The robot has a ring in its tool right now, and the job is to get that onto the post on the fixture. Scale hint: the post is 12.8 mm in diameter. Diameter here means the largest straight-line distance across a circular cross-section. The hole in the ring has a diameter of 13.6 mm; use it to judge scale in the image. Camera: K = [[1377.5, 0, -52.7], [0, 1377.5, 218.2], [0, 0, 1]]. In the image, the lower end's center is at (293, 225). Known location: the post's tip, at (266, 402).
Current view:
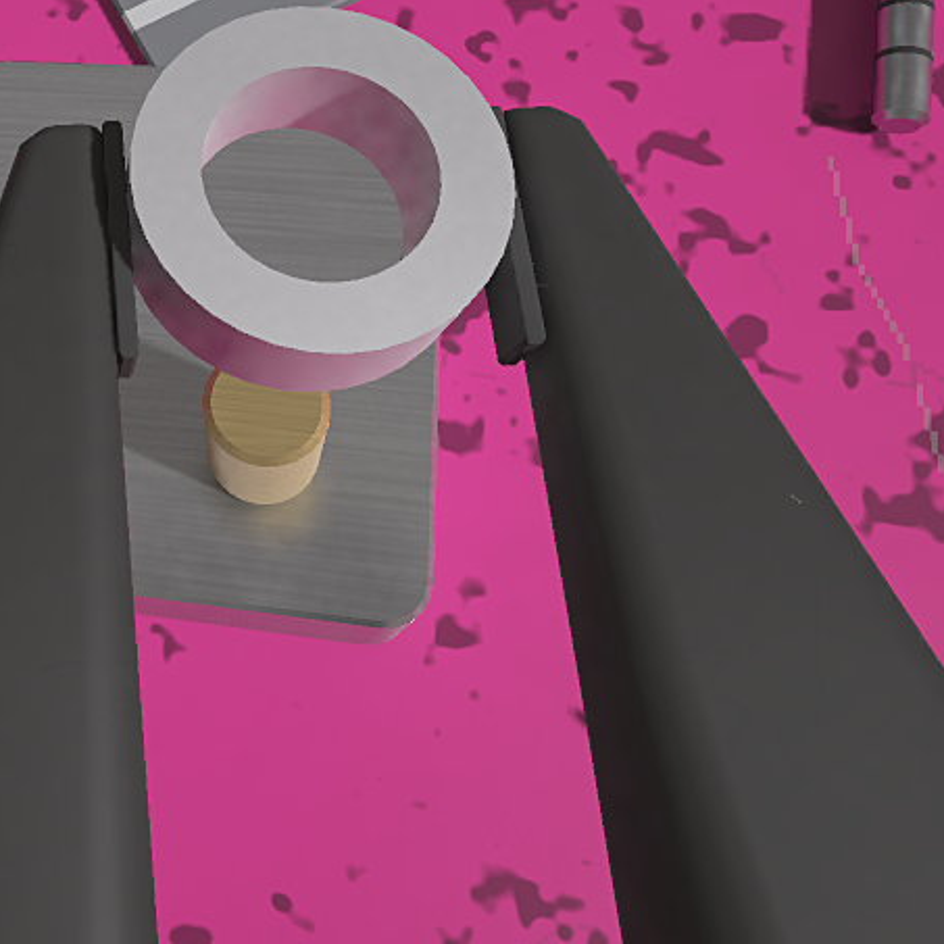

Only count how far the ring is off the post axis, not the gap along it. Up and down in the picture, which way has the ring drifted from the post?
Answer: Down

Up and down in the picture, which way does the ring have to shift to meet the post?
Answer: Up

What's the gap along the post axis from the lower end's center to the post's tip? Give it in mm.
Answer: Can't tell exactly when looking along the axis: roughly 46 to 62 mm. A side view would settle it.

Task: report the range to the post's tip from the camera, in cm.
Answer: 14.5 cm

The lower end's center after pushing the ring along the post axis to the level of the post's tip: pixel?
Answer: (271, 431)

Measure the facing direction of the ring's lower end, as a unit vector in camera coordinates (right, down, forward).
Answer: [0.05, 0.38, 0.92]

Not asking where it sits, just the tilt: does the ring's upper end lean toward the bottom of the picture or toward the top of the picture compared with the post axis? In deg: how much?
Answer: Up, 0.1 deg

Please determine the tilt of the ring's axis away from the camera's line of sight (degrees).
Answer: 24.5 deg
